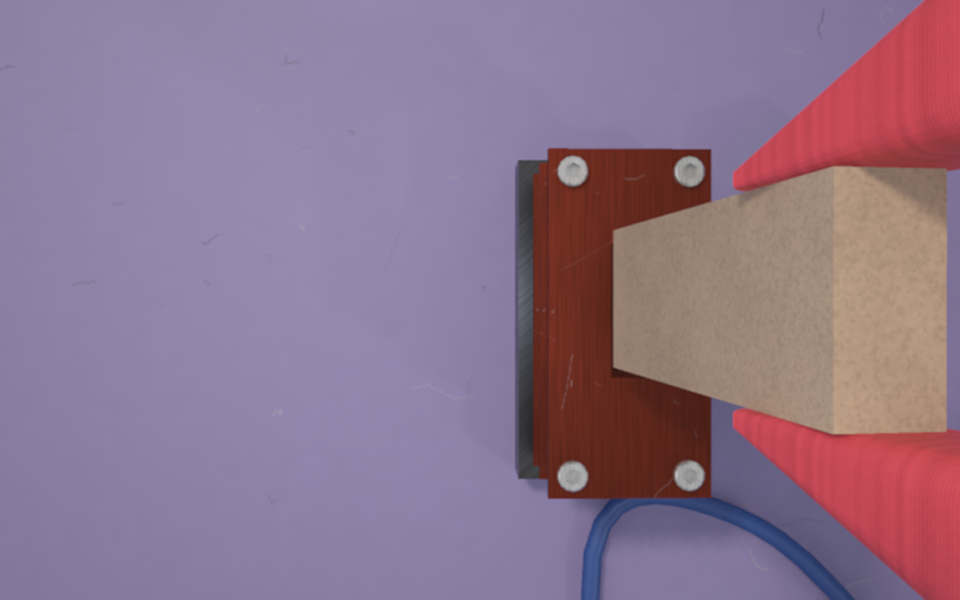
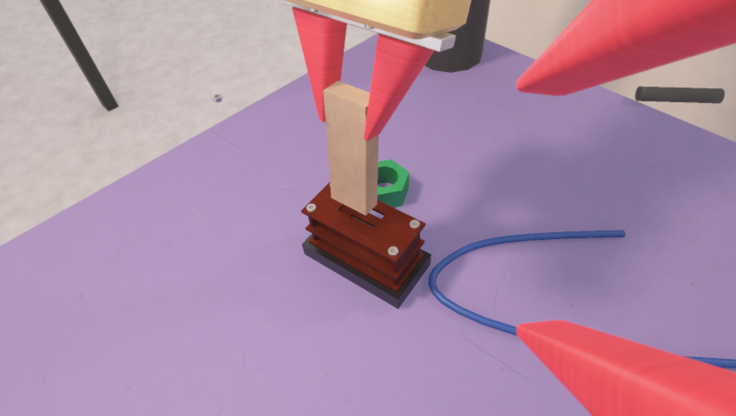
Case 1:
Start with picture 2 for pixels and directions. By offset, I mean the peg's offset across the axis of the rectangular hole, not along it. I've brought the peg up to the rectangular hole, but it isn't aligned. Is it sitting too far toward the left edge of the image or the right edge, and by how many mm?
The left edge, 4.1 mm

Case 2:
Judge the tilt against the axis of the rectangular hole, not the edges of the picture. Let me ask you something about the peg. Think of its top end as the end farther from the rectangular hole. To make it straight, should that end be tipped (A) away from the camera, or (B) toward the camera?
B

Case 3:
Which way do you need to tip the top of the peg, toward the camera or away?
toward

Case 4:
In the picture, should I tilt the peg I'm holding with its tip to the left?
No

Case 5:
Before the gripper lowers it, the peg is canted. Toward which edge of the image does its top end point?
Right

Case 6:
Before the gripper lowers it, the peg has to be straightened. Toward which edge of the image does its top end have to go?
Left
